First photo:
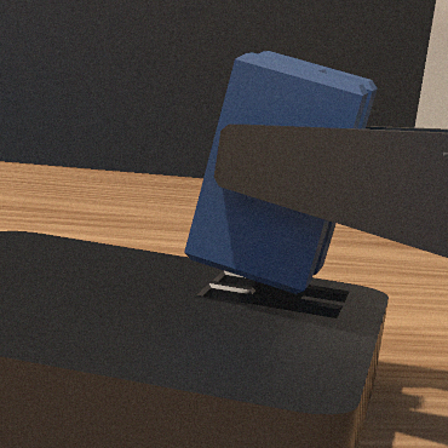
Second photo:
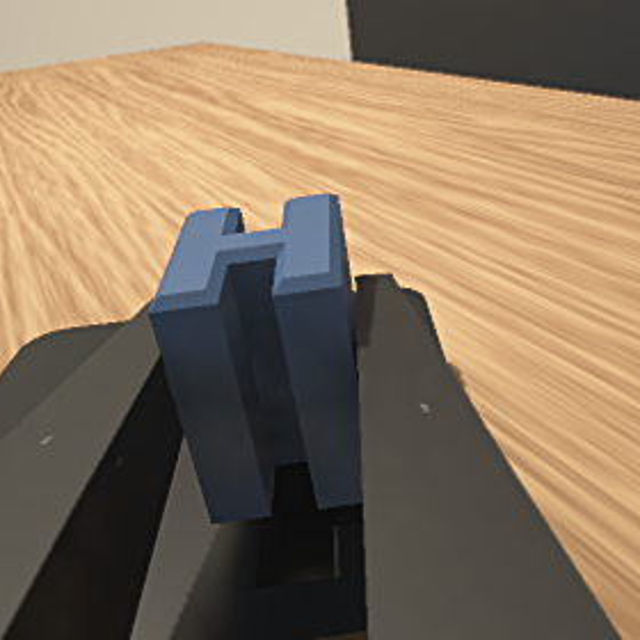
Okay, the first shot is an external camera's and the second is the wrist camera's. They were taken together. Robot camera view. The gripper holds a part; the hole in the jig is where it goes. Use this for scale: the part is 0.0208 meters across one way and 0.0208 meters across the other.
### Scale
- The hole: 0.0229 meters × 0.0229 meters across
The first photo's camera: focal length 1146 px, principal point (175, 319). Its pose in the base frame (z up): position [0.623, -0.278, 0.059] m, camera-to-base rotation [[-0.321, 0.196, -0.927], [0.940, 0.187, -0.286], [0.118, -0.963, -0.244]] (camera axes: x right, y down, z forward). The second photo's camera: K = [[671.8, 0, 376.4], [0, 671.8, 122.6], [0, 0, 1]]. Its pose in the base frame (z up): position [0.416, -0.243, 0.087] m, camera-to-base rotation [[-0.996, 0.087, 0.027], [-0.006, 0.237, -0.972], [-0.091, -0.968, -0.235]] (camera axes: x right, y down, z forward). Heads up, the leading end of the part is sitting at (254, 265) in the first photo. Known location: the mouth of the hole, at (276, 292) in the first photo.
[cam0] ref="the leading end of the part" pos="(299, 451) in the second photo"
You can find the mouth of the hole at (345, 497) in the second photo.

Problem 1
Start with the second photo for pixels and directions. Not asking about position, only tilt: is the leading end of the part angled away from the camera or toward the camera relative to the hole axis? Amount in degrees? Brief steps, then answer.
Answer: If it were straight, the part would be seen about 51° from end-on
It's seen about 44° from end-on
Its upper end leans 51 - 44 = 7° toward the camera, so its leading end points away from the camera
=> Away, 7 degrees

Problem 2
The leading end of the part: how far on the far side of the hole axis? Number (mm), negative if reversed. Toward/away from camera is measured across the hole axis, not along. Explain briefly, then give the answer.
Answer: The second photo: leading end at (299, 451), hole at (345, 497)
The first photo: leading end at (254, 265), hole at (276, 292)
Let g be the gap along the axis, d the offset away from the second photo's camera, and s the offset to the right in the second photo
s ≈ -5.5 mm
In the second photo it looks 6.6 mm out along the axis: 0.74 g + 0.67 d + 0.02 s = 6.6
In the first photo it looks -4.4 mm across the axis (right is positive): -1.0 d + 0.03 s = -4.4
Solving: g = 5.2 mm, d = 4.2 mm
=> 4.2

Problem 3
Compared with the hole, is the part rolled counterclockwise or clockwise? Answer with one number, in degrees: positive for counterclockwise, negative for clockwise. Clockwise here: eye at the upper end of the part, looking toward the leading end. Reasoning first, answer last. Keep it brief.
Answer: Across its leading end, its midline runs from (233, 460) to (364, 441)
Matched to the hole, that would run from (233, 462) to (364, 439)
So it's rolled about 2° clockwise
=> -2

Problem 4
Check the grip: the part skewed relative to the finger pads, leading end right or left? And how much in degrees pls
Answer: Right, 4 degrees

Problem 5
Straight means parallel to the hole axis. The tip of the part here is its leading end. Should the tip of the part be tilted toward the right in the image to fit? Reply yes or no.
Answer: no

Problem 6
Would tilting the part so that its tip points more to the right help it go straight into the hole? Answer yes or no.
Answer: no
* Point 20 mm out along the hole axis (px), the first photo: (292, 181)
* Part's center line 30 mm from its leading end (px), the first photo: (303, 95)
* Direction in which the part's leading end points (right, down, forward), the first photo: [-0.24, 0.92, 0.31]
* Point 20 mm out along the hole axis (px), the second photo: (330, 368)
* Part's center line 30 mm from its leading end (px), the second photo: (260, 271)
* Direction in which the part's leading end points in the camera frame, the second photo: [0.12, 0.92, 0.37]
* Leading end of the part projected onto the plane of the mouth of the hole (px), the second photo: (303, 483)
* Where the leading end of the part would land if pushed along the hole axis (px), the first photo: (250, 295)
